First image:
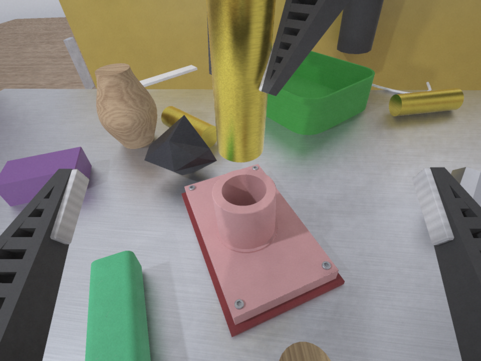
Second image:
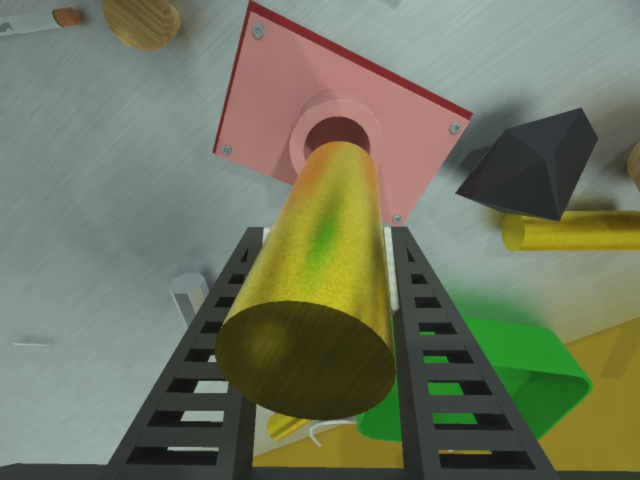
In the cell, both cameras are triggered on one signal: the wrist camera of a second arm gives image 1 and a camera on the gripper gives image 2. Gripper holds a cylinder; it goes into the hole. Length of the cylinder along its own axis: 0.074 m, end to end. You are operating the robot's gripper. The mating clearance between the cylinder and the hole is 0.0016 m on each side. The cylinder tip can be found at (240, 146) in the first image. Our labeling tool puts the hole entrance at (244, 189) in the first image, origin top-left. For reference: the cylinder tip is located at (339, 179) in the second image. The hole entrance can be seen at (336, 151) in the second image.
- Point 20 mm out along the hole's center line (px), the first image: (242, 164)
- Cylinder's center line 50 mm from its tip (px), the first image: (240, 54)
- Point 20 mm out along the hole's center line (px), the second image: (338, 167)
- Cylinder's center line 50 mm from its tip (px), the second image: (322, 266)
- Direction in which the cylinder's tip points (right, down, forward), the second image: [0.12, -0.52, 0.84]
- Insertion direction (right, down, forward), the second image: [0.02, -0.54, 0.84]
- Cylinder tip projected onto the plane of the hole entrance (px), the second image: (336, 150)
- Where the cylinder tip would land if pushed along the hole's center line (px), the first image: (243, 189)
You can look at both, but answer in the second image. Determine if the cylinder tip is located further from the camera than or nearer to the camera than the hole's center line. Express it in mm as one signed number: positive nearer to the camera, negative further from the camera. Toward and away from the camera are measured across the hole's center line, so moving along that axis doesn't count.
0.6
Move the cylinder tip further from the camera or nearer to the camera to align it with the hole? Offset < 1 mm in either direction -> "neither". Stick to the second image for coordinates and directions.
neither
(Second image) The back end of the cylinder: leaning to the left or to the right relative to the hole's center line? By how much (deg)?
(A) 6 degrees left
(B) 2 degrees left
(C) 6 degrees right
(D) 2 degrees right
A
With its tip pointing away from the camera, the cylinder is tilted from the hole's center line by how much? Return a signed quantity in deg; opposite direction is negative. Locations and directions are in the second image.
2
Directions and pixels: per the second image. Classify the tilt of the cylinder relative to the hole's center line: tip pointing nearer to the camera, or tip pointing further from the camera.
Further
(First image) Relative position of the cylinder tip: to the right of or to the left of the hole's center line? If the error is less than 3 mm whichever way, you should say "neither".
neither
